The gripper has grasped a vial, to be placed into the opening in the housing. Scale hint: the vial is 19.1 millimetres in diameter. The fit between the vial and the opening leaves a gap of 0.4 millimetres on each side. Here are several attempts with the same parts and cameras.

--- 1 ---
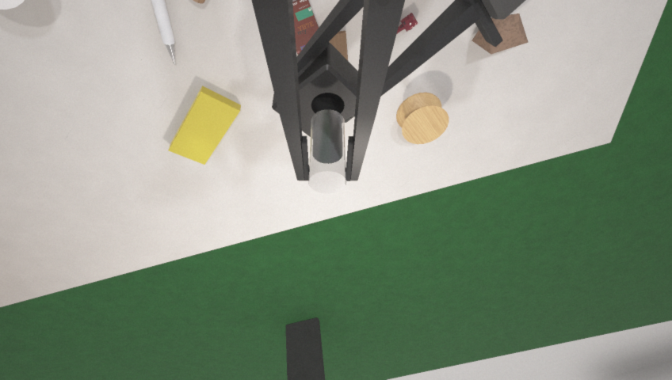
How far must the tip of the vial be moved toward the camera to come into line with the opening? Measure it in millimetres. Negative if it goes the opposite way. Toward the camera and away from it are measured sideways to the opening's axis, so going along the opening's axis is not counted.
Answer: 0

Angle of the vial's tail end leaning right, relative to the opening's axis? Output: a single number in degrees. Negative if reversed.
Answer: 0
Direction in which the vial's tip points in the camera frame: [0.00, -0.81, 0.59]

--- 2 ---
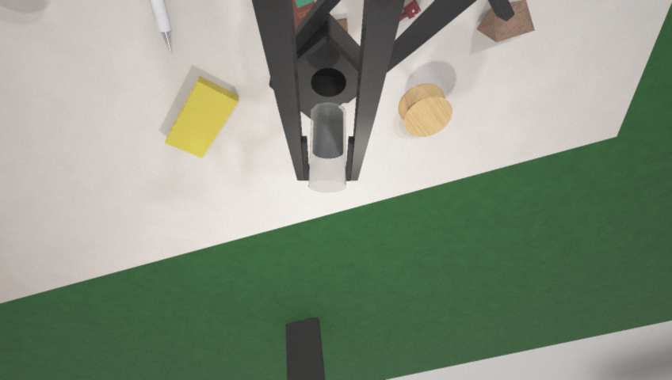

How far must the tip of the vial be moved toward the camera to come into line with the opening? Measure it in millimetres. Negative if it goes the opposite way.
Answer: +6

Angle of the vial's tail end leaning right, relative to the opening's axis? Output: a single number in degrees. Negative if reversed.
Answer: -1
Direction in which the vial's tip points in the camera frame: [0.01, -0.94, 0.34]

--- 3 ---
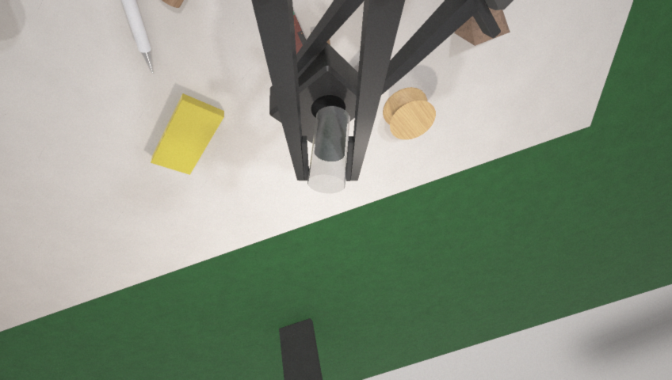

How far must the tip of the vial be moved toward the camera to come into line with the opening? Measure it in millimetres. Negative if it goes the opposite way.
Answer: +1

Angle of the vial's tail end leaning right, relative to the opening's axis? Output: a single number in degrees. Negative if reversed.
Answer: -10
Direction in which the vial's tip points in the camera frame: [0.08, -0.87, 0.49]

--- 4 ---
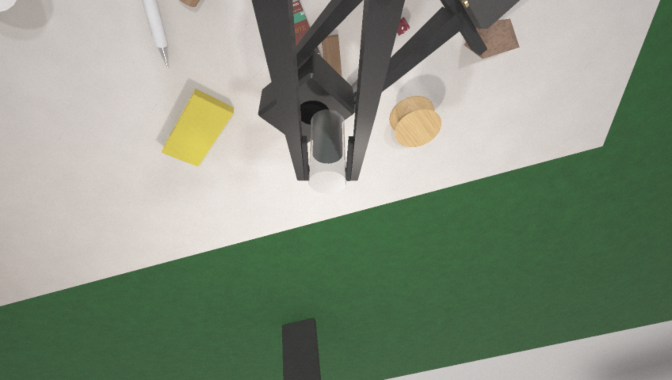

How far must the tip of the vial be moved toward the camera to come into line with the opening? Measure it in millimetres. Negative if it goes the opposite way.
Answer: -4

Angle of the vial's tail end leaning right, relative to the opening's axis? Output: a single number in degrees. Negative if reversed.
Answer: 0
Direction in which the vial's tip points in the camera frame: [0.00, -0.81, 0.59]

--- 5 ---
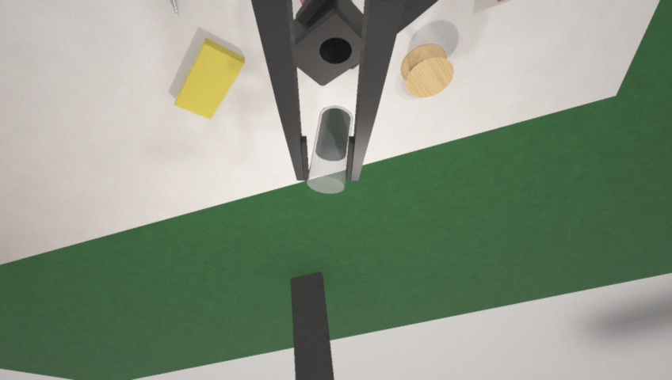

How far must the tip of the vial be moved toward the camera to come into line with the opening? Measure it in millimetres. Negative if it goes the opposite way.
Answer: +5

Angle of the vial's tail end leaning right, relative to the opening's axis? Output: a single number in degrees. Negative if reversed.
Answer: -8
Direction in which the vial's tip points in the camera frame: [0.14, -0.88, 0.46]

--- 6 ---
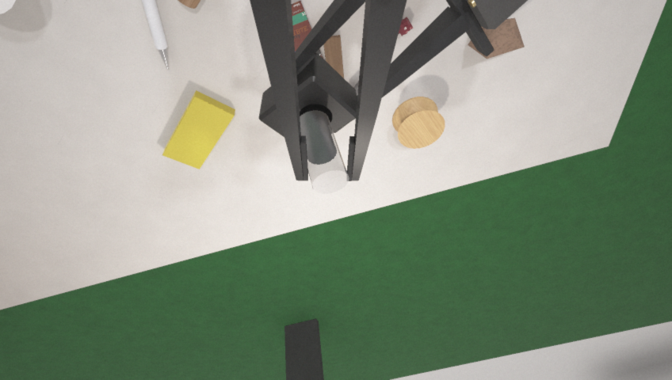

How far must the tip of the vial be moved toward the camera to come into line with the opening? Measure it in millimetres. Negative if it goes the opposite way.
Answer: -1

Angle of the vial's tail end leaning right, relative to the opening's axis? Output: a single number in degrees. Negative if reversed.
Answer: +14
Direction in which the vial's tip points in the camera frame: [-0.24, -0.79, 0.57]

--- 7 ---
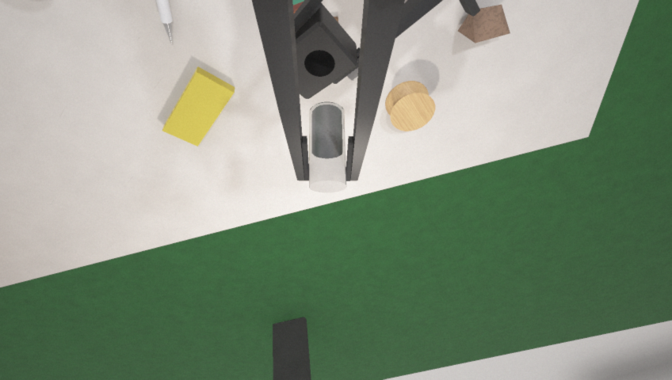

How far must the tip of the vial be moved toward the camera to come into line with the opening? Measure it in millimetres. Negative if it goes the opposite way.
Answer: -6

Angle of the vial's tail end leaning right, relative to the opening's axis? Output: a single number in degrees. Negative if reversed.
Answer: +1
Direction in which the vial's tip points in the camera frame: [-0.01, -0.94, 0.33]

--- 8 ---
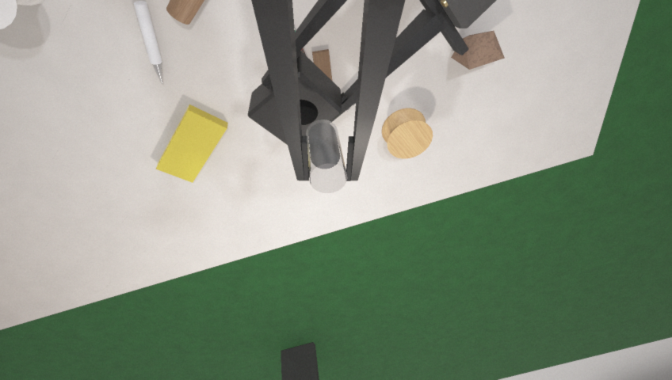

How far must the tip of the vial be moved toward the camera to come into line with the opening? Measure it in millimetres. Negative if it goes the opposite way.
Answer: +3

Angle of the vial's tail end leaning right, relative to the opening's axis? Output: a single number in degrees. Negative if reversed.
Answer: +3
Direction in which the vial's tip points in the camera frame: [-0.09, -0.63, 0.77]
